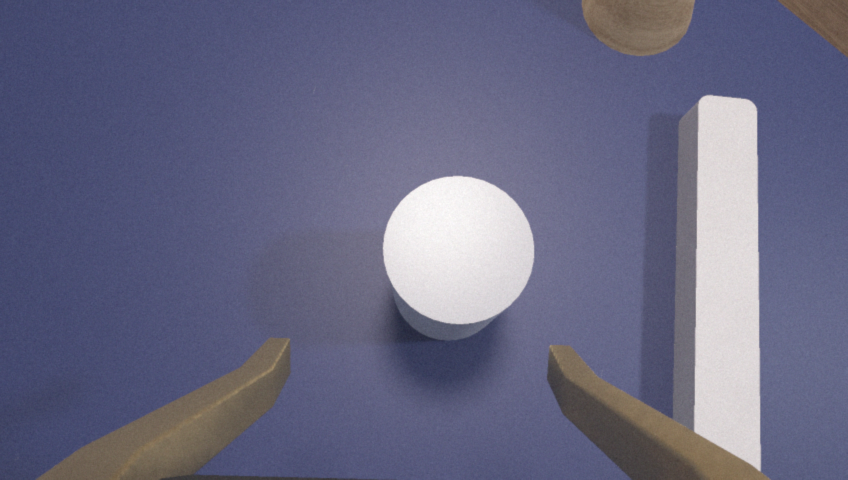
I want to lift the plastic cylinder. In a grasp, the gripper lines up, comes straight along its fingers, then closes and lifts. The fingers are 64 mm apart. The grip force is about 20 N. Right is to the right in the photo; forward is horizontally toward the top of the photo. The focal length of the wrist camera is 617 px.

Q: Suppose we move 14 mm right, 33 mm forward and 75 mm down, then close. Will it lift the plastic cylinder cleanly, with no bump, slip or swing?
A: Yes

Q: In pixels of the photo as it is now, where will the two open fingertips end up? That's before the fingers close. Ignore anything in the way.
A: (370, 277) and (539, 282)

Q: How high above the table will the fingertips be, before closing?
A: 52 mm
